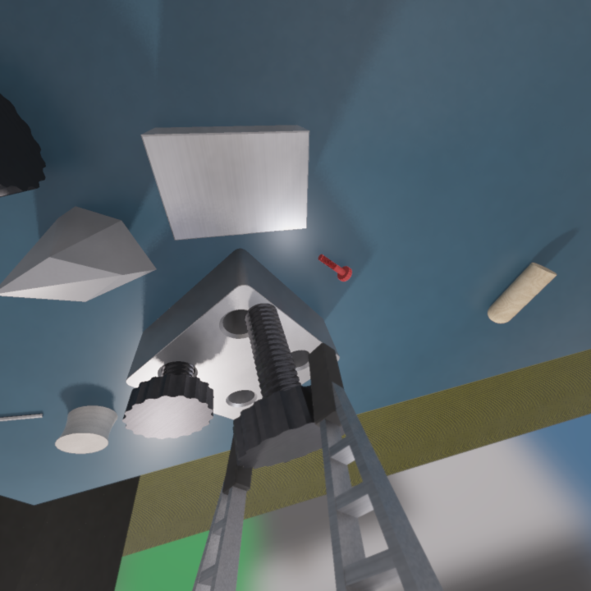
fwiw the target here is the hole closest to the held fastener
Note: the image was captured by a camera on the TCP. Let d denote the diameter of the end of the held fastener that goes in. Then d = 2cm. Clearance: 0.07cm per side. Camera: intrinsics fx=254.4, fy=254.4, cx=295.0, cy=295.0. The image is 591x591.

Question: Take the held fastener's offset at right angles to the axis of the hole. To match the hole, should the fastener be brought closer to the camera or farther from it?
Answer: Farther
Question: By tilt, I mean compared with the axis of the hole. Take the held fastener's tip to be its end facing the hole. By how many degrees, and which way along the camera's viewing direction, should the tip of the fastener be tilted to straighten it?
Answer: 7.3° away from the camera
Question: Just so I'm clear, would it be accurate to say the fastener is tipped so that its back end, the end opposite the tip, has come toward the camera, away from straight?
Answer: No
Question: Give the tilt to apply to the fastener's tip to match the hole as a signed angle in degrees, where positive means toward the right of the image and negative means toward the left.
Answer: +5.0°
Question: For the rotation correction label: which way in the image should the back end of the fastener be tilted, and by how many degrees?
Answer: Left, 5.0°
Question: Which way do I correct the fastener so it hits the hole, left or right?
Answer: left
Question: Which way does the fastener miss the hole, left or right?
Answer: right
